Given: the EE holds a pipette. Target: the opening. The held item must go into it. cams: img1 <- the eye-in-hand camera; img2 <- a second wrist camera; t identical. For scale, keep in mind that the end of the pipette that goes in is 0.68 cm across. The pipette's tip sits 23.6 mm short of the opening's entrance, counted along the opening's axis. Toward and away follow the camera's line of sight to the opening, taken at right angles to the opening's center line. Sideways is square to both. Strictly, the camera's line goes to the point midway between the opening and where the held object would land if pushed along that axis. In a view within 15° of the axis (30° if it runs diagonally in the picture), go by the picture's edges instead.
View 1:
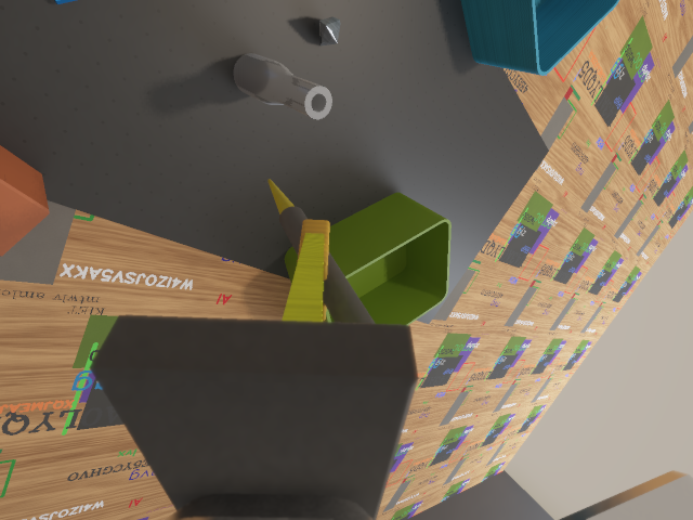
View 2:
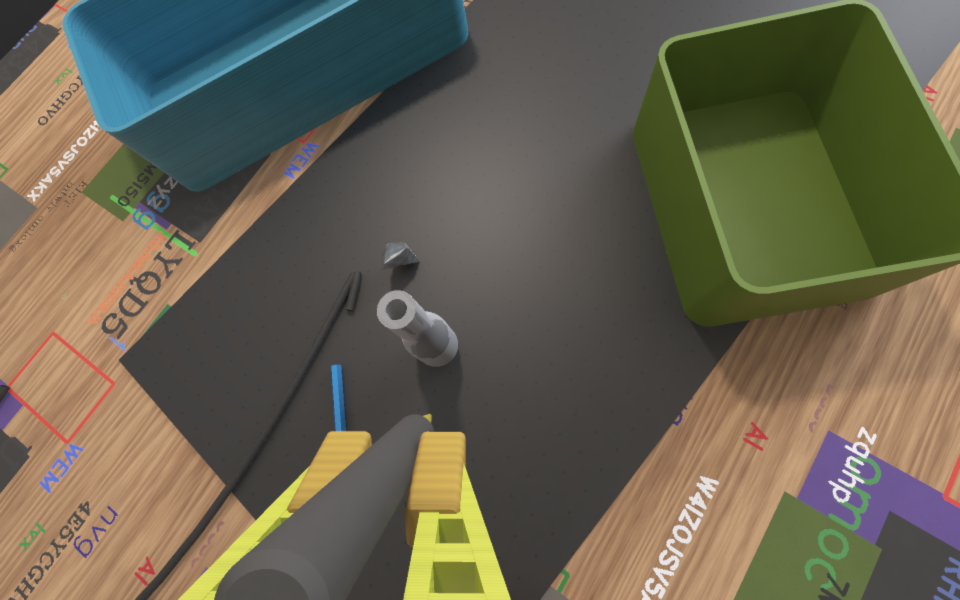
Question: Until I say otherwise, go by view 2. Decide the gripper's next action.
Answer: Swing the pipette's rear end 6 deg up in the image and 10 deg away from the camera, pivoting on its tip. Shift the pipette 23.6 mm up in the image and 35.6 mm away from the camera. Then push it straight in.

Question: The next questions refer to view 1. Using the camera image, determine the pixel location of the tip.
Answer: (269, 180)

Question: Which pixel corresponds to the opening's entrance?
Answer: (318, 103)

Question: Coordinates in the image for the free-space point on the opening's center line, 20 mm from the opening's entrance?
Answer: (343, 113)

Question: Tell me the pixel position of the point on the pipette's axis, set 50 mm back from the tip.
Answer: (314, 256)

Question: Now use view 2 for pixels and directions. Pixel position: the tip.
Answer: (429, 416)

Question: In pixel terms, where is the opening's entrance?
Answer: (396, 309)

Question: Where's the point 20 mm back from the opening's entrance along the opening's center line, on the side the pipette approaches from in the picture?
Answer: (378, 293)

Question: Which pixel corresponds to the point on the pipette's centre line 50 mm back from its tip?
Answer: (394, 458)

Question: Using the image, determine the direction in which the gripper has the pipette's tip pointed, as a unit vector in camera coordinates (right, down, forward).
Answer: [0.01, 0.10, 0.99]

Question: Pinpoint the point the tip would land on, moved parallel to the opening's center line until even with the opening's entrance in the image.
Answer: (444, 418)

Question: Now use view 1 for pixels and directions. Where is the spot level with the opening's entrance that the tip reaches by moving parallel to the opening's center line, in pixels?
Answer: (245, 161)

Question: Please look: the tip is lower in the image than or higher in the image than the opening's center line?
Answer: lower

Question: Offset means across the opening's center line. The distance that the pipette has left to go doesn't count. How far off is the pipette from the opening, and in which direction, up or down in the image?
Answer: 38.1 mm down

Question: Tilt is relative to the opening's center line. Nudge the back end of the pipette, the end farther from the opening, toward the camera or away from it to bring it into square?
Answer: Away from it
